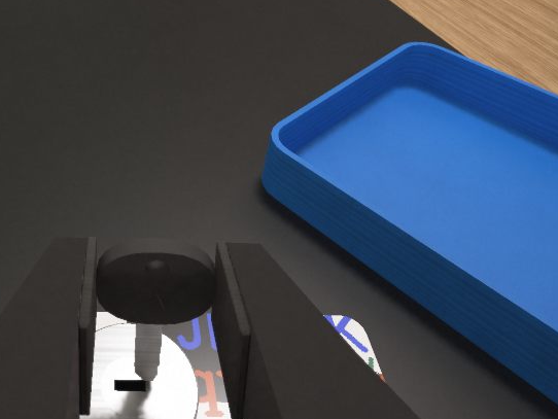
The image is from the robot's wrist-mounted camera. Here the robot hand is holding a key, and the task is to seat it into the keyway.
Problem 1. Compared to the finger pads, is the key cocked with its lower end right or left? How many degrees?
0 degrees

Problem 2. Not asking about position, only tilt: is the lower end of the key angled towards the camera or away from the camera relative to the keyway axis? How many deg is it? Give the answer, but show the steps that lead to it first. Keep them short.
If it were straight, the key would be seen about 27° from end-on
It's seen about 27° from end-on
Its top leans 27 - 27 = 0°
Answer: 0 degrees

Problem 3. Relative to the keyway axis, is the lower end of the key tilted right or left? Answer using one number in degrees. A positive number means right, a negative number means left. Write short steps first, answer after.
Lower end at (148, 376)
30 mm back along its center line: (154, 288)
If it were straight, that would be at (155, 289)
The difference has a component of 0.4 px left
At about 5.78 px/mm, that's 0.4 / 5.78 = 0.1 mm
Its top leans asin(0.1 / 30) = 0° that way
Answer: 0

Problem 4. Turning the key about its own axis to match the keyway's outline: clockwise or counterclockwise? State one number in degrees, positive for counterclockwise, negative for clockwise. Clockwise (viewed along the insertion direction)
2

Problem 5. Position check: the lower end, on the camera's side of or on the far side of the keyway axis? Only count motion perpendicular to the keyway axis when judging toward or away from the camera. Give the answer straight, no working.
far side

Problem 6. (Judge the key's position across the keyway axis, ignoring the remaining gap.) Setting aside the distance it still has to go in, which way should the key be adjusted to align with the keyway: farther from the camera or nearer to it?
Nearer

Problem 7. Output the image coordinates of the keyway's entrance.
(130, 385)

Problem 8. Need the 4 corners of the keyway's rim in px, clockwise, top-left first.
(114, 379), (145, 380), (146, 391), (114, 391)

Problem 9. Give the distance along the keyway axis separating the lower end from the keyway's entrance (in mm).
1.7

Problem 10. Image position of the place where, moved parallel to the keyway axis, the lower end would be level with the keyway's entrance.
(148, 380)

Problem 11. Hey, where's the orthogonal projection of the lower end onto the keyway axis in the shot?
(130, 381)
